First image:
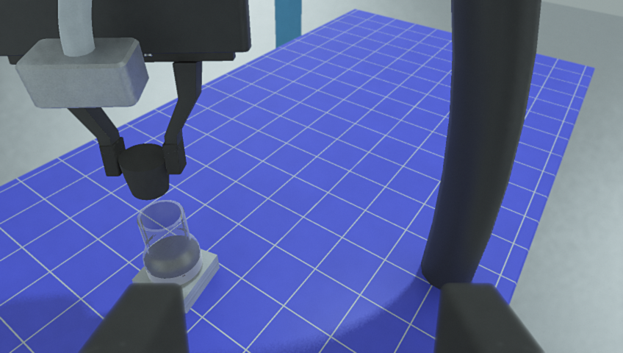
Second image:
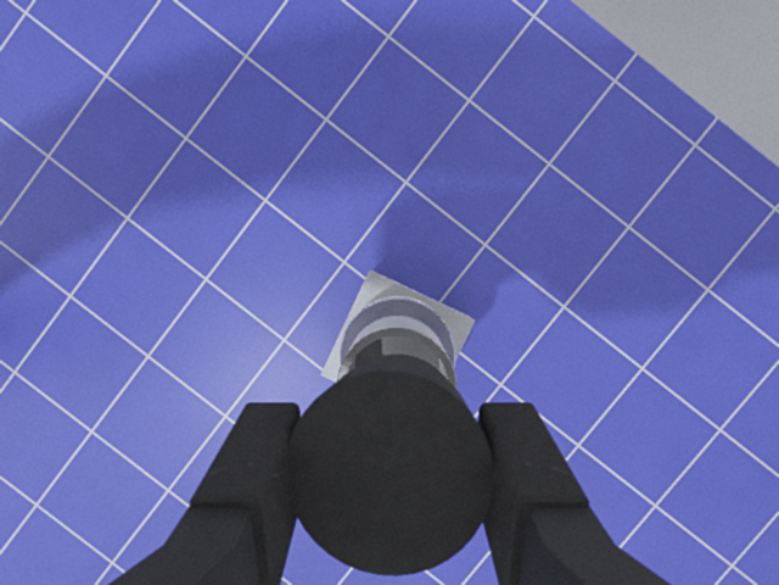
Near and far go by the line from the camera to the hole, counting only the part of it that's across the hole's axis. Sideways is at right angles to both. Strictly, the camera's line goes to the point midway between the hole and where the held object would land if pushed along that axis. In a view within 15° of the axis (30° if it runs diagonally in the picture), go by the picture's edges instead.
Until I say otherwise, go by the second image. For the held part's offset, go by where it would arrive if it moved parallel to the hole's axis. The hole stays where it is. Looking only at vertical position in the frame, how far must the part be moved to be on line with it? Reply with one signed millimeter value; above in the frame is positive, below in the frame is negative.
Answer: -3 mm
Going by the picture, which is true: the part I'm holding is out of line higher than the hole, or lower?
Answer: higher
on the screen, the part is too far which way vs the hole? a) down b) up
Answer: b
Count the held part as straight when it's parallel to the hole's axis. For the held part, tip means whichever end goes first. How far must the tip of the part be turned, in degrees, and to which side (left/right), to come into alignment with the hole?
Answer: 3 degrees, left
